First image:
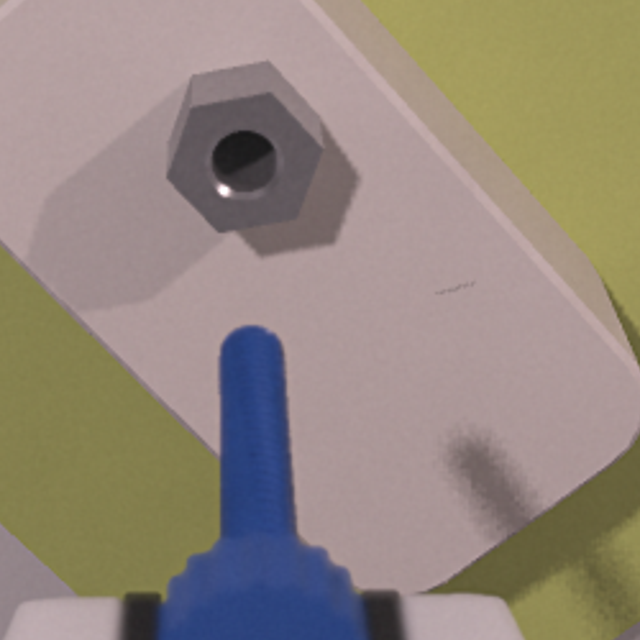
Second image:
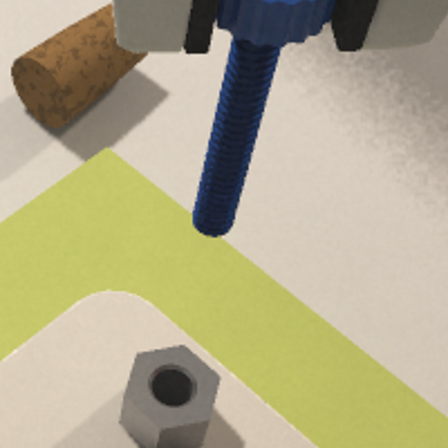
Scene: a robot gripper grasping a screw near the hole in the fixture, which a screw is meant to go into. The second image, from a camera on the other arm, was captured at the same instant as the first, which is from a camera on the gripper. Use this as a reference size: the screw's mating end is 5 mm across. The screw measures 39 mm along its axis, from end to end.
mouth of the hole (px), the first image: [244, 163]
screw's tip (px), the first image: [251, 352]
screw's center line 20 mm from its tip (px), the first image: [257, 493]
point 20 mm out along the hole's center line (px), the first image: [247, 250]
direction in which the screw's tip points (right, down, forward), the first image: [-0.01, -0.39, 0.92]
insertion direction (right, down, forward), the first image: [-0.01, -0.39, 0.92]
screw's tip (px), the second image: [212, 221]
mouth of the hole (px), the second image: [172, 385]
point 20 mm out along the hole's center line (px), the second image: [190, 315]
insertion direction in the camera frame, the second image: [0.01, 0.57, 0.82]
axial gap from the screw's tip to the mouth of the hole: 40 mm
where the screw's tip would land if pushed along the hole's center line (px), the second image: [172, 382]
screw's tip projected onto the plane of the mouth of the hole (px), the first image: [244, 157]
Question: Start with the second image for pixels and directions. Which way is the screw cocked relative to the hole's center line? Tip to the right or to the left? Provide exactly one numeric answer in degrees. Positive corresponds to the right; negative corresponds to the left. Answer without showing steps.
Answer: 0
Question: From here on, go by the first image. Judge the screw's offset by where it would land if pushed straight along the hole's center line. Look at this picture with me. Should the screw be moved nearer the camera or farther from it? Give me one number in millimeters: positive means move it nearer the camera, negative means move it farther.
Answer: -1 mm
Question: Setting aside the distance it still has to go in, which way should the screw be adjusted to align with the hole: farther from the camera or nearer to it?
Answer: Farther
